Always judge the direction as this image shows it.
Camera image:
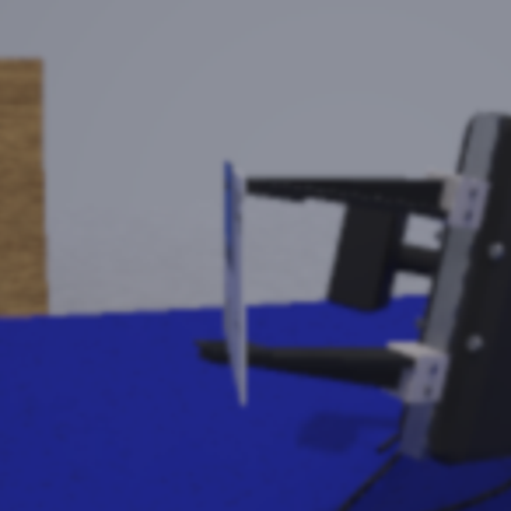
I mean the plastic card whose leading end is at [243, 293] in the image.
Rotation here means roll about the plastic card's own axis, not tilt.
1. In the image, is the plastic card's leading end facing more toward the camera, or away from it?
Toward
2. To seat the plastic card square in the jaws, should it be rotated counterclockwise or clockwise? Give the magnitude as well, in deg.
Clockwise, 11 degrees
